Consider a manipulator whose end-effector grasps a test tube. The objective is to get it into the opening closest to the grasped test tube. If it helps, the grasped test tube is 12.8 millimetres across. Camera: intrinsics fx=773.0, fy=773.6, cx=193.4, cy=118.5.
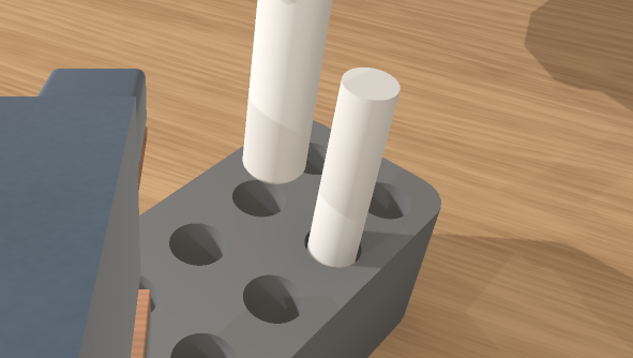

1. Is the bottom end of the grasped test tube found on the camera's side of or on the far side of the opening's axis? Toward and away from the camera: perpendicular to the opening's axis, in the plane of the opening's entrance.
Camera's side

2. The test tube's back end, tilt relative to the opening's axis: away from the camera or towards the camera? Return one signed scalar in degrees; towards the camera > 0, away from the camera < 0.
1

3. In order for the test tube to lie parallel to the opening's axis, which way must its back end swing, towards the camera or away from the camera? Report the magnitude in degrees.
Away, 1 deg

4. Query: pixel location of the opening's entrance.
(273,298)

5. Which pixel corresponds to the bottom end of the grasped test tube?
(273,165)

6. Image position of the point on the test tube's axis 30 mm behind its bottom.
(289,38)

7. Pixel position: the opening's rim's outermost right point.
(304,304)

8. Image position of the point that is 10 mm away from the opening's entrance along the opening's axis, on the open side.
(278,270)

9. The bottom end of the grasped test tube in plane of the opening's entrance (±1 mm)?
No

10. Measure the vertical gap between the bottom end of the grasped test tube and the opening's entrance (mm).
44.0 mm

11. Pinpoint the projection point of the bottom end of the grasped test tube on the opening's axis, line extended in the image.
(298,158)

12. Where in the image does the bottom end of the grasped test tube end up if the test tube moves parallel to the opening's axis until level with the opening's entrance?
(252,306)
